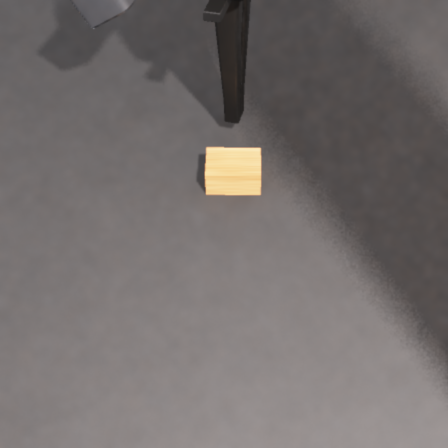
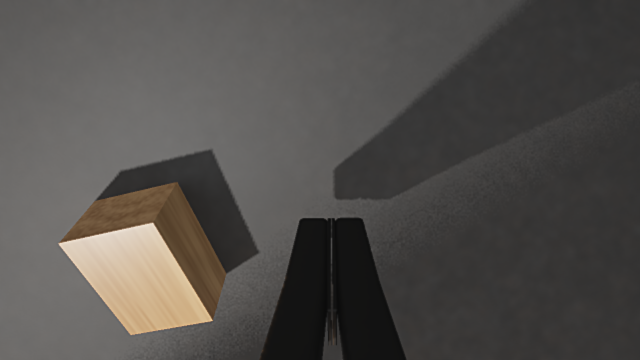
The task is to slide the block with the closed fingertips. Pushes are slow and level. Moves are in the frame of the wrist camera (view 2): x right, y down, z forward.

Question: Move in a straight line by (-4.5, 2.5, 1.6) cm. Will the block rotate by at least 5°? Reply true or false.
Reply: true

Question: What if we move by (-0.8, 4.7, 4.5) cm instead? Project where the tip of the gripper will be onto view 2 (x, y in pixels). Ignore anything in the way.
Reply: (305, 345)
